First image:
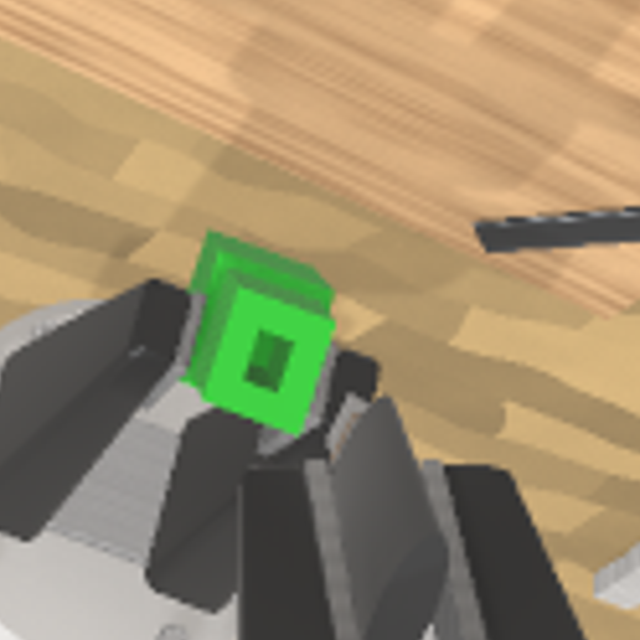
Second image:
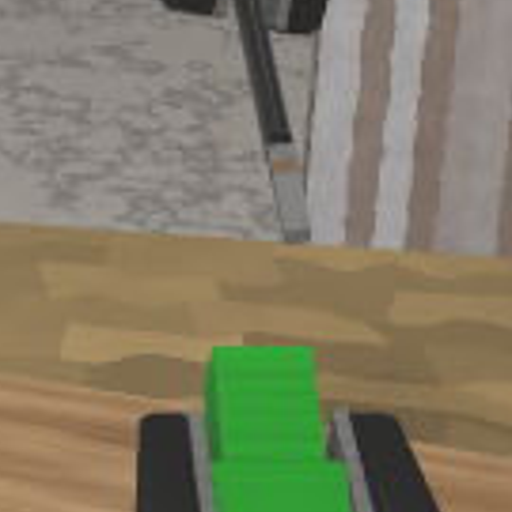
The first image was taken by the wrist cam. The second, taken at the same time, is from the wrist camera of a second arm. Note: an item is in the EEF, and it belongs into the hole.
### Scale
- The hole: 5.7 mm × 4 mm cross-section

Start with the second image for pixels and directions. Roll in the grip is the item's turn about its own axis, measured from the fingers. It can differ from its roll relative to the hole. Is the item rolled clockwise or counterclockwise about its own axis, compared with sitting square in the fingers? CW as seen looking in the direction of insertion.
clockwise
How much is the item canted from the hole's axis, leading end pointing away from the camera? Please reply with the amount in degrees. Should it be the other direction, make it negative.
+3
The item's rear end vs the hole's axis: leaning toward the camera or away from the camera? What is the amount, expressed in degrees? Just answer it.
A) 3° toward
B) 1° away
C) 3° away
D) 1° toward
A
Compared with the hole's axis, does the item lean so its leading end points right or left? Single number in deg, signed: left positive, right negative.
-5
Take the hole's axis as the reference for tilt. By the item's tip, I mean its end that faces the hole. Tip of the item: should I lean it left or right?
Left.
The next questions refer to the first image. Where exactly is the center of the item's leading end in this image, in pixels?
(353, 423)
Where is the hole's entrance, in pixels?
(269, 361)
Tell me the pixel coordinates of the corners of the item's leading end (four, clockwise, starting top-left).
(348, 392), (379, 408), (357, 454), (326, 437)
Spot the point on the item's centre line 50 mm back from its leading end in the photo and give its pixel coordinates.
(401, 604)
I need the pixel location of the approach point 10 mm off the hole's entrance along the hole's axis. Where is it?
(280, 382)
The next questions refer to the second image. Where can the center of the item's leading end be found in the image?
(297, 237)
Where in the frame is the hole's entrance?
(255, 365)
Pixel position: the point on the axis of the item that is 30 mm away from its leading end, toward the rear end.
(253, 30)
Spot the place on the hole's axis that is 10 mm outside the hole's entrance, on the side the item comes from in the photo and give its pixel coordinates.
(246, 283)
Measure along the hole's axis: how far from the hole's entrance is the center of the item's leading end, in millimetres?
16 mm
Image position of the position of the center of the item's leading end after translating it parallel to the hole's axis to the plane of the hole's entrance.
(314, 365)
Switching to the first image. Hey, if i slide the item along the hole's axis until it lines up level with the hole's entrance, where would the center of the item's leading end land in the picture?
(329, 385)
